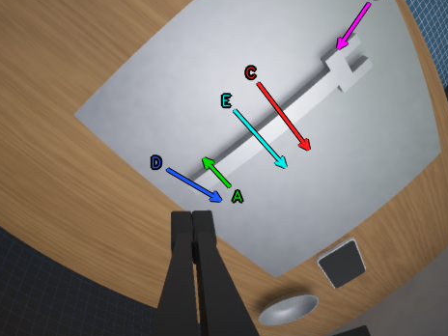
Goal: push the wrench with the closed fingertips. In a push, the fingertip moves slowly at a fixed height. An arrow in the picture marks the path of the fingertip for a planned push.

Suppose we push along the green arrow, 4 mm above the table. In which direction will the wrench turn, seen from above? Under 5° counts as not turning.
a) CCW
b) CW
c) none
b
